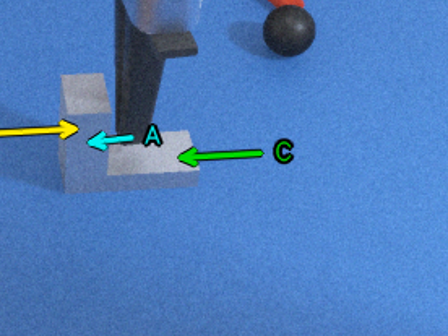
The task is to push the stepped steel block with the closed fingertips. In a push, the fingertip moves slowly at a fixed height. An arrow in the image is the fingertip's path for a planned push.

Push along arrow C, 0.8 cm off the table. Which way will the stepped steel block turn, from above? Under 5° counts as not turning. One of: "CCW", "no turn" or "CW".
no turn
